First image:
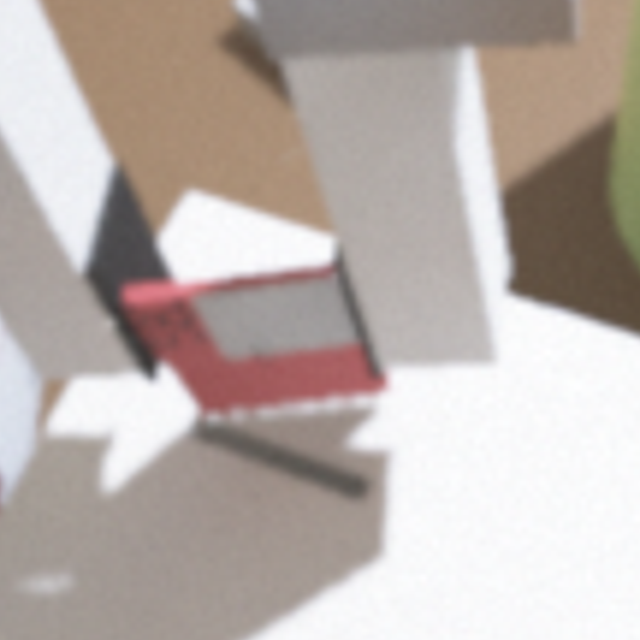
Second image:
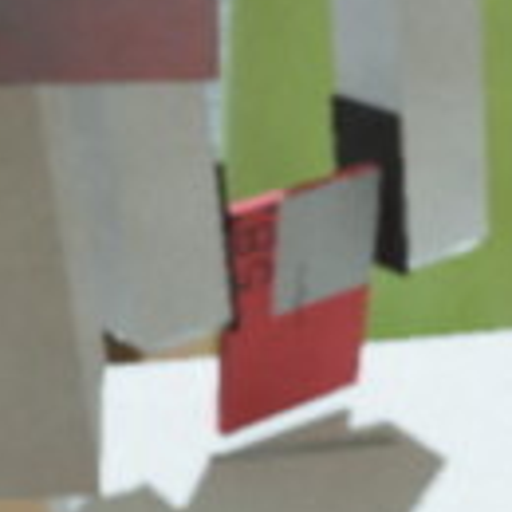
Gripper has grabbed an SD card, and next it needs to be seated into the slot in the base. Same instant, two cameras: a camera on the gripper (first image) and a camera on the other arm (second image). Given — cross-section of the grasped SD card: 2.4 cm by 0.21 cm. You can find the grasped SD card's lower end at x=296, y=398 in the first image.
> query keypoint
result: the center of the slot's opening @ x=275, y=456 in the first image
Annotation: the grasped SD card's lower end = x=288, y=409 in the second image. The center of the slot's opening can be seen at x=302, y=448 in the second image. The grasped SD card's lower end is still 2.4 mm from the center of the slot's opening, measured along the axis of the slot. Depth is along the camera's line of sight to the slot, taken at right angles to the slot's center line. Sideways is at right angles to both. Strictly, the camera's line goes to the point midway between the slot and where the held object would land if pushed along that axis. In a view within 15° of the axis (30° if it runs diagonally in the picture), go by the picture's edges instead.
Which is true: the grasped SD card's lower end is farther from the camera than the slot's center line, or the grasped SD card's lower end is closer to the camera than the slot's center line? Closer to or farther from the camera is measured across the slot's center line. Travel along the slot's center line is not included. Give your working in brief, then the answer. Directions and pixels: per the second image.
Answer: The second image: leading end at x=288, y=409, slot at x=302, y=448
The first image: leading end at x=296, y=398, slot at x=275, y=456
Let g be the gap along the axis, d the offset away from the second image's camera, and s the offset to the right in the second image
s ≈ -1.9 mm
In the second image it looks 5.3 mm out along the axis: 0.89 g + 0.45 d = 5.3
In the first image it looks 5.2 mm across the axis (right is positive): 0.88 d + 0.48 s = 5.2
Solving: g = 2.4 mm, d = 6.9 mm
=> farther

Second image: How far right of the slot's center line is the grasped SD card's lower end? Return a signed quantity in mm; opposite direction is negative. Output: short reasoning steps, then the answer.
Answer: Leading end at x=288, y=409, slot at x=302, y=448
Gap along the axis ≈ 2.4 mm
Pushed straight in, it lands at x=288, y=424
Its miss has a component of 14.1 px left
Scale that way ≈ 7.56 px/mm
Offset = 14.1 / 7.56 = 1.9 mm
=> -1.9

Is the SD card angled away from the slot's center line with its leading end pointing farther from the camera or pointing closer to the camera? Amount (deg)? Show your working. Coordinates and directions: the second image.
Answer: If it were straight, the SD card would be seen about 64° from end-on
It's seen about 58° from end-on
Its top leans 64 - 58 = 6° closer to the camera, so its leading end points farther from the camera
=> farther, 6°

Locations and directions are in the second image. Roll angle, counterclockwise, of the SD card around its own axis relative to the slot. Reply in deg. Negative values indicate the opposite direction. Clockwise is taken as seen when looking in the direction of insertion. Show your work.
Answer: Across its leading end, its midline runs from x=218, y=437 to x=354, y=382
Matched to the slot, that would run from x=200, y=414 to x=375, y=403
So it's rolled about 28° counterclockwise
=> 28

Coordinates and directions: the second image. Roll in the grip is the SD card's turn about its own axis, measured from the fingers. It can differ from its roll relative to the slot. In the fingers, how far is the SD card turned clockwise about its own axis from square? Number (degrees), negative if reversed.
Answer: -7

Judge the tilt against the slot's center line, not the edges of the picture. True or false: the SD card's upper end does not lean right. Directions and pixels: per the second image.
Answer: false

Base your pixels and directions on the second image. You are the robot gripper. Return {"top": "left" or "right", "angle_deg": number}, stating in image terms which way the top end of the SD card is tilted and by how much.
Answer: {"top": "right", "angle_deg": 3}
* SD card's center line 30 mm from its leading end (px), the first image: x=240, y=290
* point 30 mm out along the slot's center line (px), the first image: x=221, y=328
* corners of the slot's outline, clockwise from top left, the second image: x=205, y=452, x=391, y=433, x=398, y=444, x=210, y=463
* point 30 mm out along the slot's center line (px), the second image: x=304, y=229
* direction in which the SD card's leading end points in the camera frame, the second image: [-0.06, 0.82, 0.57]
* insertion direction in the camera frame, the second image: [0.00, 0.88, 0.48]
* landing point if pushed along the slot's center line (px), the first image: x=299, y=407

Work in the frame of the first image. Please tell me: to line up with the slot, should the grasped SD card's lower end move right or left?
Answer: left

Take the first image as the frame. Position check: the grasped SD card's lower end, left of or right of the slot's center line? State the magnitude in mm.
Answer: right, 5.0 mm
